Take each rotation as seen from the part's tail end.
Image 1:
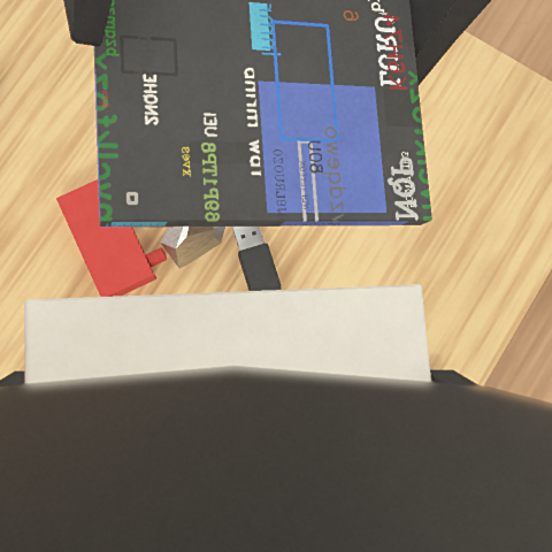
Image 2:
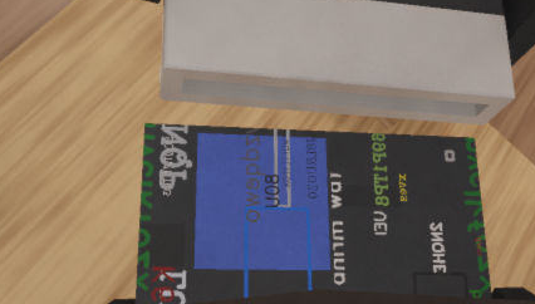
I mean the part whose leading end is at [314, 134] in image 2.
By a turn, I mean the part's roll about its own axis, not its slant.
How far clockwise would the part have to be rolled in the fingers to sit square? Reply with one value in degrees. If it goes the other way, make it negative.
-11
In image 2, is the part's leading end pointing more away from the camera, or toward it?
away
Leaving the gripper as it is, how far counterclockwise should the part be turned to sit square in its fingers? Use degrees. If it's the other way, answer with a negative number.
11
